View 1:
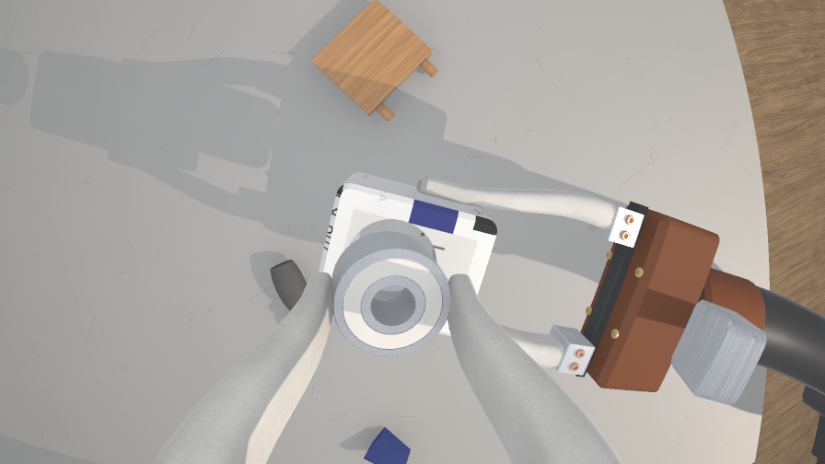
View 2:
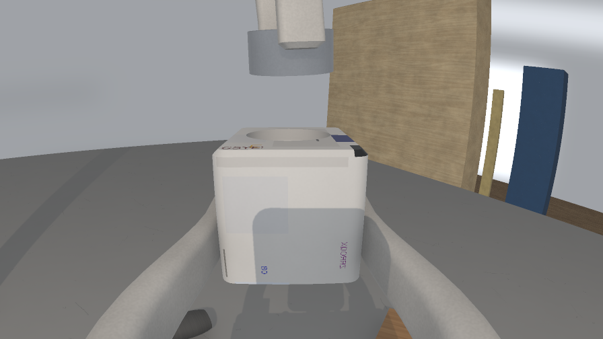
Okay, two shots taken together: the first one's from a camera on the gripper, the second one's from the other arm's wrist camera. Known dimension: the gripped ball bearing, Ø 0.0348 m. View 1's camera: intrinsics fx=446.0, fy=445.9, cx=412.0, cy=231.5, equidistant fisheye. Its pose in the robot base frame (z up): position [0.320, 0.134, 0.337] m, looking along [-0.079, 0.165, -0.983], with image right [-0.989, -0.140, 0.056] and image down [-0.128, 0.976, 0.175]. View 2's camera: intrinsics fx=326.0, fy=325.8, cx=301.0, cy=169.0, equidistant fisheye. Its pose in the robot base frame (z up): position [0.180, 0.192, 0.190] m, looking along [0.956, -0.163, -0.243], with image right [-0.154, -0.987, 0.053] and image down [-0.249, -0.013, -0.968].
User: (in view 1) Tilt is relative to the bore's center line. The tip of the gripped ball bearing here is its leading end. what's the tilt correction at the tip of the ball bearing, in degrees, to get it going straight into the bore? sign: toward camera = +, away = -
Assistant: -4°
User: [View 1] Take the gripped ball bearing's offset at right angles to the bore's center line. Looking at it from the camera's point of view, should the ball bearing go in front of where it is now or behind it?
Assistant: behind
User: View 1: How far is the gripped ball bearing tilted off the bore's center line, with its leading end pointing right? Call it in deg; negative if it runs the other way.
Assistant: -9
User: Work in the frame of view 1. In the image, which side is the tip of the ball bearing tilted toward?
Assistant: Left
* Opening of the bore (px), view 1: (391, 264)
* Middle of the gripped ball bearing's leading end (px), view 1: (385, 282)
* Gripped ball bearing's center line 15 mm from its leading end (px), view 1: (392, 302)
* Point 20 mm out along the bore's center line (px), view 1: (390, 281)
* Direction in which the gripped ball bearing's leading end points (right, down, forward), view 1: [-0.19, -0.28, 0.94]
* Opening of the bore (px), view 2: (288, 134)
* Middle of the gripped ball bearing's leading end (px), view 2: (291, 71)
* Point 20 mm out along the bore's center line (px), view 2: (288, 86)
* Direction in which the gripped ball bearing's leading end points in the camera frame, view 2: [0.02, 0.92, 0.40]
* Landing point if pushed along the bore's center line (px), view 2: (291, 133)
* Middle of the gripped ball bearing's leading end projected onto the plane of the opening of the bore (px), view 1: (386, 259)
